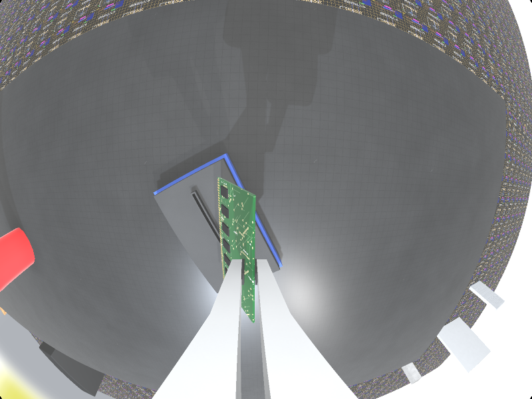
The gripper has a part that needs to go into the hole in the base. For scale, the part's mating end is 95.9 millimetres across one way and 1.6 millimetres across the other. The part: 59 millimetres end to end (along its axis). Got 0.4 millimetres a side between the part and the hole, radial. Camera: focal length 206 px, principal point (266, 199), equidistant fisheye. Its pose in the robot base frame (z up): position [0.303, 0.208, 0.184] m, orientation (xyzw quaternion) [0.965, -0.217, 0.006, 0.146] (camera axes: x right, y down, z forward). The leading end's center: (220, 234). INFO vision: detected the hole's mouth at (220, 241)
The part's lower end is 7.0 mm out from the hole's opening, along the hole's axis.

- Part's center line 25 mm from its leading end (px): (232, 247)
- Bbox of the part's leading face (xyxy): [217, 179, 224, 277]
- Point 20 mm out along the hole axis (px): (217, 253)
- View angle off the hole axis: 29°
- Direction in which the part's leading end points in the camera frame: [-0.51, -0.26, 0.82]
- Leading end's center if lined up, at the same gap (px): (219, 245)
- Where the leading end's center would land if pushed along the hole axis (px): (221, 230)
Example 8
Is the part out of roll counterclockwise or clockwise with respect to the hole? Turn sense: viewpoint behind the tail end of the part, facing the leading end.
Clockwise
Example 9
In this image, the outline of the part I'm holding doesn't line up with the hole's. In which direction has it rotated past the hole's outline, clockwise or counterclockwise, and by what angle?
Clockwise, 26°.
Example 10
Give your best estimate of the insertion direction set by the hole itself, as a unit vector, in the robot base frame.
[0.00, 0.00, -1.00]
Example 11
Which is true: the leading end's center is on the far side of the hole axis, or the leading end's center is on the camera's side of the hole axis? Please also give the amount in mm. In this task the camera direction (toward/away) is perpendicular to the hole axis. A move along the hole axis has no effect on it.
11 mm to the camera's side
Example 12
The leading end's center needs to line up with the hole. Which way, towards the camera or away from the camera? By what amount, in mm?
11 mm away
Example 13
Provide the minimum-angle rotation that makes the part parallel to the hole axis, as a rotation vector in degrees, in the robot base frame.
[-12, -24, 0]
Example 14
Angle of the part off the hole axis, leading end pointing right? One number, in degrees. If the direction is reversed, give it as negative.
-25
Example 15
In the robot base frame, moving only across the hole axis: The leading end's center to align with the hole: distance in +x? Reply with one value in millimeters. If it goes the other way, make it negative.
-6
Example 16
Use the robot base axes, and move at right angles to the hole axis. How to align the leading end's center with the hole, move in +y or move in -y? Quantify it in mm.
9 mm -y
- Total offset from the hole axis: 11 mm
